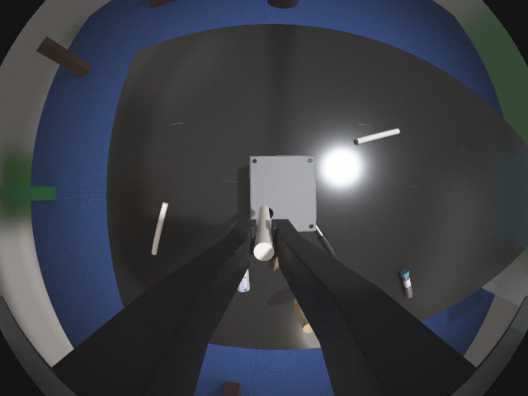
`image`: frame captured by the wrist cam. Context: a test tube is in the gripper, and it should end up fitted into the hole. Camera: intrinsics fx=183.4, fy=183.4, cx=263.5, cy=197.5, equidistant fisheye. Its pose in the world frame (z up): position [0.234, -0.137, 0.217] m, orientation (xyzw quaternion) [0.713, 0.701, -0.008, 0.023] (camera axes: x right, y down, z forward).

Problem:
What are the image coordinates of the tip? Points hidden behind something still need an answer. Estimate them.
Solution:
(263, 210)
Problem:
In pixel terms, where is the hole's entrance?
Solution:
(267, 213)
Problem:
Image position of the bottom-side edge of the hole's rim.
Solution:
(267, 219)
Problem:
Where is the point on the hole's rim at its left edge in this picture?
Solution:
(261, 213)
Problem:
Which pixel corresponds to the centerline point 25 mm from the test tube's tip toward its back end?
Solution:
(263, 217)
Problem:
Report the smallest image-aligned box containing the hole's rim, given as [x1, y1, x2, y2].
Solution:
[261, 207, 273, 219]
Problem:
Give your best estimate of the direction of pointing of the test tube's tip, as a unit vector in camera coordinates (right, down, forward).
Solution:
[0.00, -0.14, 0.99]
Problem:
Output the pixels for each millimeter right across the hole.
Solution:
1.0
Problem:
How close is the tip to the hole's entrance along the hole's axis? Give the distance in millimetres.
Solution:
Can't tell exactly from nearly end-on: probably 16 to 36 mm. A look from the side would settle it.
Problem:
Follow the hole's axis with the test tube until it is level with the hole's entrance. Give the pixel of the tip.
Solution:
(265, 207)
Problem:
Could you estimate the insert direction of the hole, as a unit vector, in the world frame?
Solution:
[0.00, 0.00, -1.00]
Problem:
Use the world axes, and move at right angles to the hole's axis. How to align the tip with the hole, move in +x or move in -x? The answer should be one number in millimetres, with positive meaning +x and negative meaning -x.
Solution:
6.3
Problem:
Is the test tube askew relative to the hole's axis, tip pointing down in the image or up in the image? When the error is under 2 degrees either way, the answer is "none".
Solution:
up
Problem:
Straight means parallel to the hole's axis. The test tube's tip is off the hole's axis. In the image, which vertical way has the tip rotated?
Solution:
Up
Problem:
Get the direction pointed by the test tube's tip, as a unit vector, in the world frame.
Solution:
[-0.12, -0.04, -0.99]
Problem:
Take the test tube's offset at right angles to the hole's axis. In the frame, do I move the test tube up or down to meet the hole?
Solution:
down
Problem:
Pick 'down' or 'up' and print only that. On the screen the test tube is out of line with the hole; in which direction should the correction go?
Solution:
down
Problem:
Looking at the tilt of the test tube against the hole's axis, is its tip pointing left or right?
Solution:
left
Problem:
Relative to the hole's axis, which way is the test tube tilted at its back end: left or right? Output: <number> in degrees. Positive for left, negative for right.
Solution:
-2
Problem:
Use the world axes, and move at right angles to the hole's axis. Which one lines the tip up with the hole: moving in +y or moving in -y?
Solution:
+y
